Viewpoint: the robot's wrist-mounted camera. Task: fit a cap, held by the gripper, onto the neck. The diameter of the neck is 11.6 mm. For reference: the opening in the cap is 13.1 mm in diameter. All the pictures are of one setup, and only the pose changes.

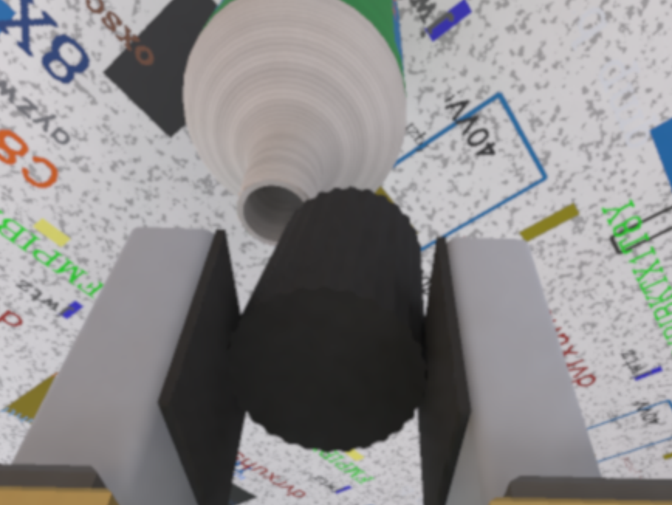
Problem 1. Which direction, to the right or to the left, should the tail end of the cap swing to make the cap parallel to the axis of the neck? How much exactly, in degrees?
5.2° right
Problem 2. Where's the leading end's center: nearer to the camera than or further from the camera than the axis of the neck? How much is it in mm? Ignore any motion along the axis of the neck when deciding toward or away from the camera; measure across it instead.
2 mm nearer
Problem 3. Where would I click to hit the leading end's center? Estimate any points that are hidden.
(351, 256)
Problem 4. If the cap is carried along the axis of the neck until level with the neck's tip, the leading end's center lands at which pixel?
(353, 214)

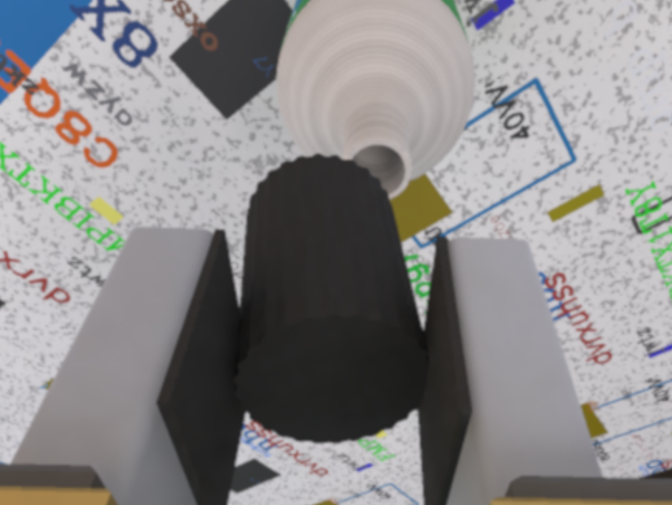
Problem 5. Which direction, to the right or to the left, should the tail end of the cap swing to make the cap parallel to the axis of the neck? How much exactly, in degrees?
6.2° left
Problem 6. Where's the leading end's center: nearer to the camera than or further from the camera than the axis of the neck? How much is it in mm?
6 mm nearer
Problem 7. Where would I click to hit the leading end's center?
(321, 222)
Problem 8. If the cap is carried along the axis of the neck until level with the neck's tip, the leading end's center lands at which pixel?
(330, 133)

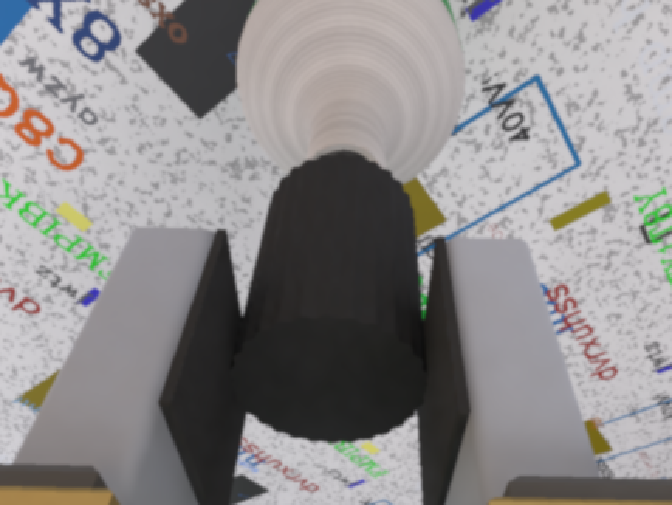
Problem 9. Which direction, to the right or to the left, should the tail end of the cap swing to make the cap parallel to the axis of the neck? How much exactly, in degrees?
0.0°
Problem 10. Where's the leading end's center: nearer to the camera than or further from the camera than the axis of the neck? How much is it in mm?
0 mm
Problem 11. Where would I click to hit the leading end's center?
(341, 222)
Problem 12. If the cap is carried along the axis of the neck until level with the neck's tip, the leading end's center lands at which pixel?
(344, 181)

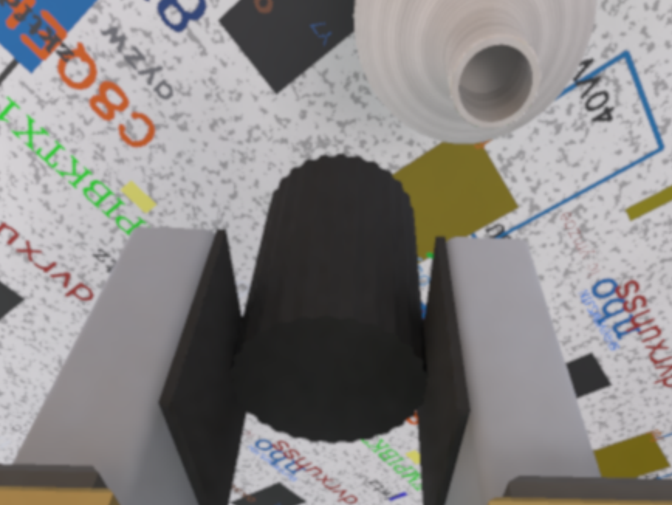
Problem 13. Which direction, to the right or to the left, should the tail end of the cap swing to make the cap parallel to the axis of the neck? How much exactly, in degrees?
1.6° left
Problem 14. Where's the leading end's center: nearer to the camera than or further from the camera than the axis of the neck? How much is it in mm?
10 mm further
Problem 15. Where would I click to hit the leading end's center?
(341, 222)
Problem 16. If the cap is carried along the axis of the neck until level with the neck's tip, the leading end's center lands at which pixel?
(349, 174)
